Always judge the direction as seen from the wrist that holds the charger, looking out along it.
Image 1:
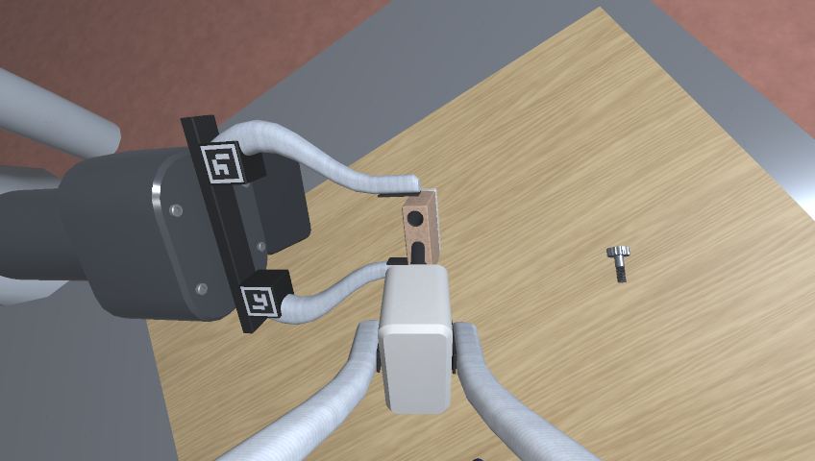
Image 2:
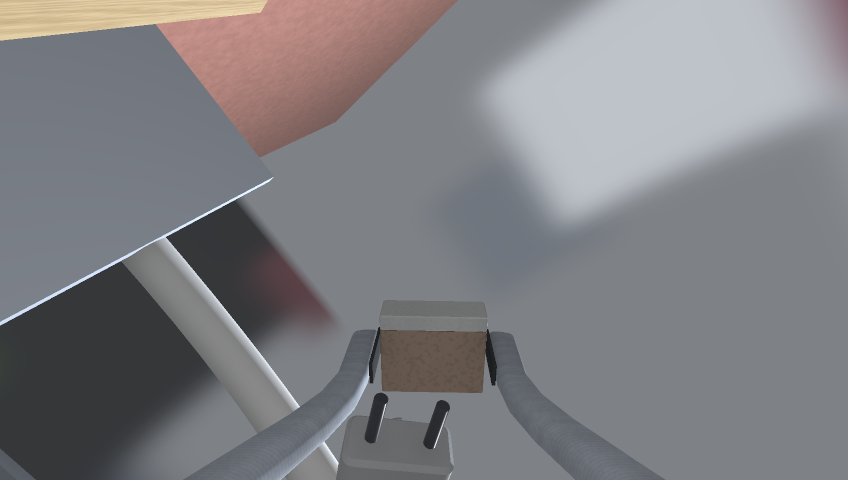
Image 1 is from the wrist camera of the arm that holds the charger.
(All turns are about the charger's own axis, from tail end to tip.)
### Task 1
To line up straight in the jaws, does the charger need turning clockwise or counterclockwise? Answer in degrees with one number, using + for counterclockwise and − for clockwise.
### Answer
-2
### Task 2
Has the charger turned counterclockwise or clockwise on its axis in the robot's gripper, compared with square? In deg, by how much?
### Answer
2° counterclockwise
